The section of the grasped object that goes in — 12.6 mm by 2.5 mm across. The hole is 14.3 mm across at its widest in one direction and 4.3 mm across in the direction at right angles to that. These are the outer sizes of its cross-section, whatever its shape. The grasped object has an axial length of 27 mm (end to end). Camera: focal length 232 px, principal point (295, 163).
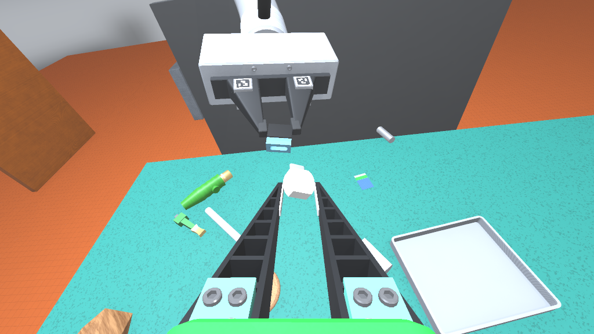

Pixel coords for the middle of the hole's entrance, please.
(278, 148)
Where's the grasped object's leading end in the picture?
(296, 165)
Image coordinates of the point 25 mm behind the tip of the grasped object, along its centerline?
(299, 193)
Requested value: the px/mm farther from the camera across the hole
0.8
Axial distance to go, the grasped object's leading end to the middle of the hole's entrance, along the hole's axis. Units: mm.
12.0 mm
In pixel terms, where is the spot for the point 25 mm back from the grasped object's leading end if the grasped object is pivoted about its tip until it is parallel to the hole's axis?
(296, 193)
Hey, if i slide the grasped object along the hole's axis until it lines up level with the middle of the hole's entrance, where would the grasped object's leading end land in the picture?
(297, 153)
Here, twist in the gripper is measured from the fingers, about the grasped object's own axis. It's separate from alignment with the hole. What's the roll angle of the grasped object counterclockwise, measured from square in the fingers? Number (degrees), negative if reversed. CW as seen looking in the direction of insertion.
-27
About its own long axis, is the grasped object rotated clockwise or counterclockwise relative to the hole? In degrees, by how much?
Clockwise, 23 degrees
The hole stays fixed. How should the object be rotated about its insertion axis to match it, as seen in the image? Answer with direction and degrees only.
counterclockwise 23 degrees
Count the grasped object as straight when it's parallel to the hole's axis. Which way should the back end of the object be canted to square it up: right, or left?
It should be canted left.
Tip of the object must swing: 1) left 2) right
2
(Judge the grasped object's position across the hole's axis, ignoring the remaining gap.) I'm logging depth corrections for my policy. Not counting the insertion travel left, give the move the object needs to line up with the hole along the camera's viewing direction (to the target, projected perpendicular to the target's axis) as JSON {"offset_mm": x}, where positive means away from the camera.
{"offset_mm": -5.1}
